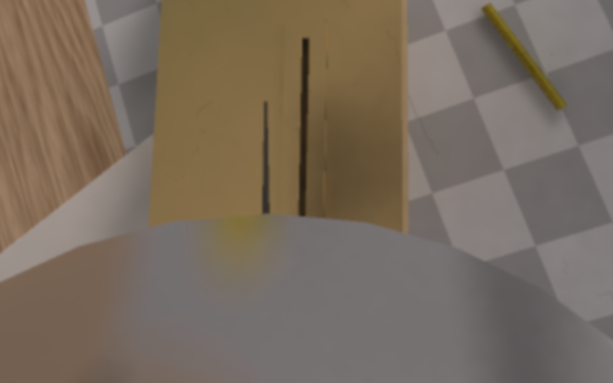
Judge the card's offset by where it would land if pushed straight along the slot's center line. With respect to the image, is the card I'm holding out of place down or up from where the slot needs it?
down
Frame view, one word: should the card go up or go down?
up
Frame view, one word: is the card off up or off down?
down
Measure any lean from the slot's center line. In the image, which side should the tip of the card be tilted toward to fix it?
Right
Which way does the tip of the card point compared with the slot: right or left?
Left
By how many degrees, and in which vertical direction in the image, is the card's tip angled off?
9° up
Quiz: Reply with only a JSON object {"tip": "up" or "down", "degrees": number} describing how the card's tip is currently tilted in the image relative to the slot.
{"tip": "up", "degrees": 9}
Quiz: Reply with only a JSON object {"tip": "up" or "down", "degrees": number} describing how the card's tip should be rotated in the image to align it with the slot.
{"tip": "down", "degrees": 9}
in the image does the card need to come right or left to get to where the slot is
right
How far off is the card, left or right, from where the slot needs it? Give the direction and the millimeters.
5.7 mm left
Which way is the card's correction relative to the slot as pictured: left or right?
Right
